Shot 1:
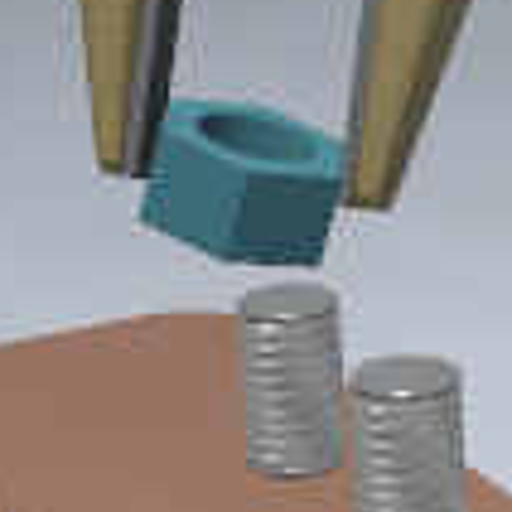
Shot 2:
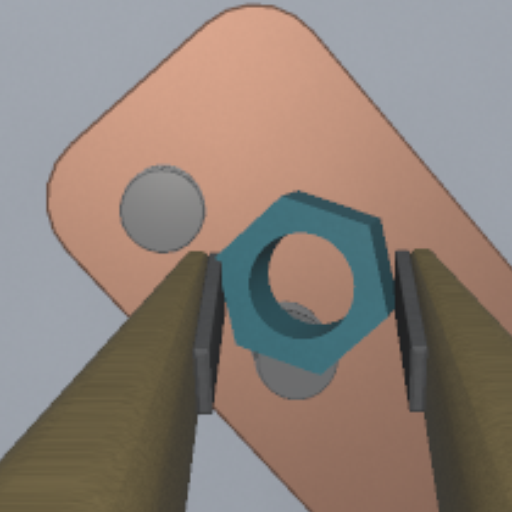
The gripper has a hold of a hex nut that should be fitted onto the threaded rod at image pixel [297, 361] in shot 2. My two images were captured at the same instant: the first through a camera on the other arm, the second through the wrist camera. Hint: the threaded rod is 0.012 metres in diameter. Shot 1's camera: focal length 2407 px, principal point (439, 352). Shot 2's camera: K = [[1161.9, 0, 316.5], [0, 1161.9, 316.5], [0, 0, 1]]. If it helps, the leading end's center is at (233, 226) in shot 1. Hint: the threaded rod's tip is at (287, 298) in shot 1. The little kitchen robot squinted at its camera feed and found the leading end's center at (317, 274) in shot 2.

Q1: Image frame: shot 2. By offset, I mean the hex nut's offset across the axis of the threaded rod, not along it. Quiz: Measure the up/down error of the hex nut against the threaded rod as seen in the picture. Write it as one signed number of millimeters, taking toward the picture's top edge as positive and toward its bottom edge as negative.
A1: +13.7 mm

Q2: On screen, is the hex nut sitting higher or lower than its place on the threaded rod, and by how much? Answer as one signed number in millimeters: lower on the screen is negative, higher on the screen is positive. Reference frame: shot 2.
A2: +13.7 mm

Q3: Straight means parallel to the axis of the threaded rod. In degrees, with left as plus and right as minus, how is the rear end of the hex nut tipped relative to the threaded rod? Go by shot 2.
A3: +18°

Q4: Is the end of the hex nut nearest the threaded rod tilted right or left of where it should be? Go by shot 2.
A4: right

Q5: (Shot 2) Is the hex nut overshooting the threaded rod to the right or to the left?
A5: right

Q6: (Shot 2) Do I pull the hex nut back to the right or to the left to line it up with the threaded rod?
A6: left

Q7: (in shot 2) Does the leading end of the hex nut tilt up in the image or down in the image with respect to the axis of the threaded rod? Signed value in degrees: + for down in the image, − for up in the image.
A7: -1

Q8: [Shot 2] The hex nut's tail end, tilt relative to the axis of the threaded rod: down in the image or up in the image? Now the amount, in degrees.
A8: Down, 1°
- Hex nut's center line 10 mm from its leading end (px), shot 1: (256, 139)
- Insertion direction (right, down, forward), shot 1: [0.03, 0.94, 0.35]
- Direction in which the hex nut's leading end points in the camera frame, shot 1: [-0.27, 0.89, 0.38]
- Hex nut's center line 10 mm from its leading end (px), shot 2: (301, 286)
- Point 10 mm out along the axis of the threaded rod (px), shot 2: (305, 375)
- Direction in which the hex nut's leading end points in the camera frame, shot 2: [0.19, -0.17, 0.97]
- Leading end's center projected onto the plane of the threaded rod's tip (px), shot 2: (306, 264)
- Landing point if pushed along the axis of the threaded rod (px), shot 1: (241, 339)

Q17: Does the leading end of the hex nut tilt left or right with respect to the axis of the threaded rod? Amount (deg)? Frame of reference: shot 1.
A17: Left, 17°

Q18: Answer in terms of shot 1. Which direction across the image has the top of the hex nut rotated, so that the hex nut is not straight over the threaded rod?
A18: Right
